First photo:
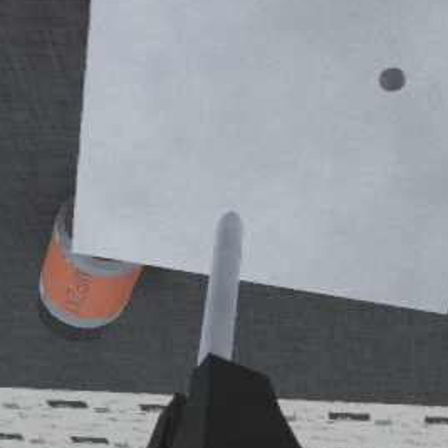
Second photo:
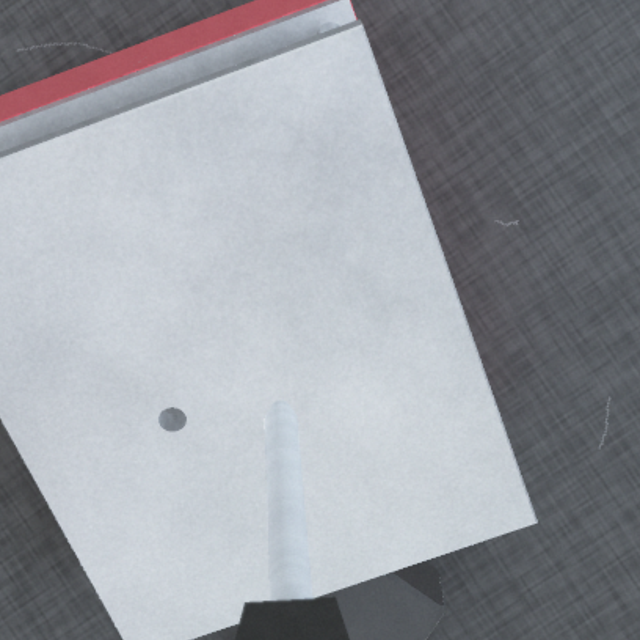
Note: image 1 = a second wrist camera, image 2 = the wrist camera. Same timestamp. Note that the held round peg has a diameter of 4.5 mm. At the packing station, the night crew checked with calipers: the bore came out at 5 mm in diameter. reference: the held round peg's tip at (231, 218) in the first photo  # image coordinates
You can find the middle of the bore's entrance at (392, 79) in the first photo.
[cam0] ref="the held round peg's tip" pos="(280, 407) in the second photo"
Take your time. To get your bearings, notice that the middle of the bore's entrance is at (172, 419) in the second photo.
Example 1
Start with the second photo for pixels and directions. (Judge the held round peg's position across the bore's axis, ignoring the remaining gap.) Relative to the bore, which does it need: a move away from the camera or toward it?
away
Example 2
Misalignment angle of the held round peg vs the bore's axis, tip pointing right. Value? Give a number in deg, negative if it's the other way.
-1
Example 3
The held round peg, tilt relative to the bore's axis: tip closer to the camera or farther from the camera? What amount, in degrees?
1° closer
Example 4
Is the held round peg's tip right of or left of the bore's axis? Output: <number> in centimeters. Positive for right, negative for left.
1.66
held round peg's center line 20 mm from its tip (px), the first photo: (222, 296)
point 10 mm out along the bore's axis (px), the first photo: (395, 109)
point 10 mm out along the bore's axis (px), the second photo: (166, 455)
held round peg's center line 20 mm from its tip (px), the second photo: (286, 509)
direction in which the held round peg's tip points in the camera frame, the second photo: [-0.08, -0.32, 0.94]
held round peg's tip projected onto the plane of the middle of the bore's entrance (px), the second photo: (277, 304)
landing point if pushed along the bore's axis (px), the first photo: (241, 118)
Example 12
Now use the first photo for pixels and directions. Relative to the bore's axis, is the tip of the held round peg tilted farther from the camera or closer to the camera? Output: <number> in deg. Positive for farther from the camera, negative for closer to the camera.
2
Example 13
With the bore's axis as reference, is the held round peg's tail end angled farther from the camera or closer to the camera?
closer
